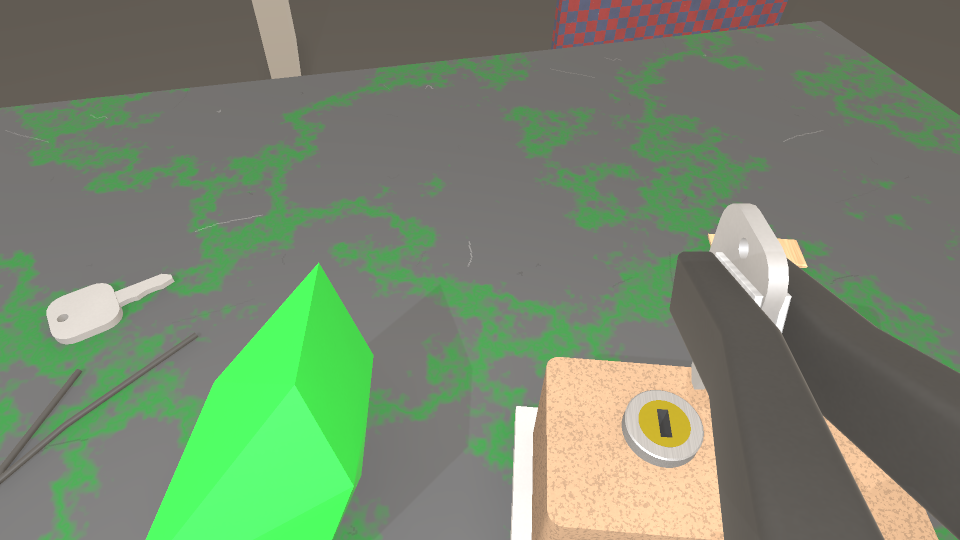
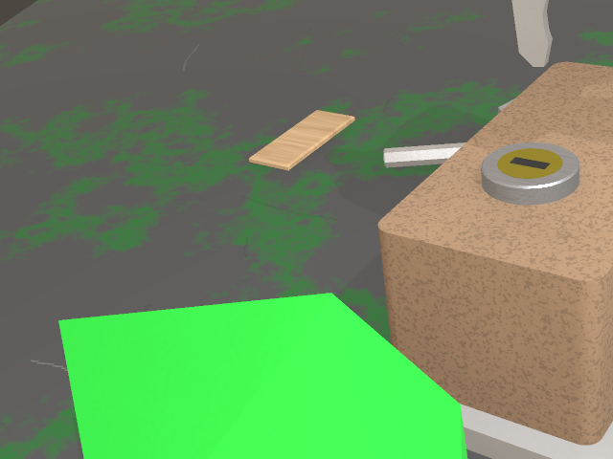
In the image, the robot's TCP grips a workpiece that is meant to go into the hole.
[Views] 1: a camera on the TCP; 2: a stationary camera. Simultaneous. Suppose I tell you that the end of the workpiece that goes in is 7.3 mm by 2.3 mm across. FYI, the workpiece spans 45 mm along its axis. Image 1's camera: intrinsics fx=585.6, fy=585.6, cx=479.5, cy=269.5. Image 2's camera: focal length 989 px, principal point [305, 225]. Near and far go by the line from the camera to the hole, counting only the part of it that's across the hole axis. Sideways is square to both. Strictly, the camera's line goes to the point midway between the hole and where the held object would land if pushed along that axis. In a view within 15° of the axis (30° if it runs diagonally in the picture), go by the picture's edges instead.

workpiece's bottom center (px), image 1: [697, 385]
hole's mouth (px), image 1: [664, 423]
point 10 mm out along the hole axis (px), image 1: [675, 403]
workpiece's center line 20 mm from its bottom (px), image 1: [722, 325]
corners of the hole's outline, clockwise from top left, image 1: [656, 408], [667, 409], [672, 437], [660, 436]
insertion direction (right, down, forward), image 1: [-0.03, 0.68, 0.73]
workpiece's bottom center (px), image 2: [540, 64]
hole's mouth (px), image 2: [529, 163]
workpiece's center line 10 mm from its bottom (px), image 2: [534, 16]
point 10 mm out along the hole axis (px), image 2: [528, 119]
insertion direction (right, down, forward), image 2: [0.13, 0.85, 0.51]
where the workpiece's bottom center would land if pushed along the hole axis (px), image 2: [542, 161]
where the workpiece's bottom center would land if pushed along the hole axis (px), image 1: [672, 430]

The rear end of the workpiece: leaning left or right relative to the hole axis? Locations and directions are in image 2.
left

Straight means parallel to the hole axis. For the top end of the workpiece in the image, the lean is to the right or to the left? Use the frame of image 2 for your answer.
left

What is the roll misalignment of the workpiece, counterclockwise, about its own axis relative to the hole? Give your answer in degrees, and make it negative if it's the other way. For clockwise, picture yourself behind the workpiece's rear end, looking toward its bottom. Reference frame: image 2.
4

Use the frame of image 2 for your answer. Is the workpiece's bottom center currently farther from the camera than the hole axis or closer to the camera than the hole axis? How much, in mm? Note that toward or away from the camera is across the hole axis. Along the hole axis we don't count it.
1 mm farther

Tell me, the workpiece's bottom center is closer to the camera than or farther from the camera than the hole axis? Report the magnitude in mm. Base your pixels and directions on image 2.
1 mm farther

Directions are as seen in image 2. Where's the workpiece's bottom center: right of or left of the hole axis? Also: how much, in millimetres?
3 mm right

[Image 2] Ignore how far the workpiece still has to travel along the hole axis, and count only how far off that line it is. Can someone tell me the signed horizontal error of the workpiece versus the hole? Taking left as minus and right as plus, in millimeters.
+3 mm
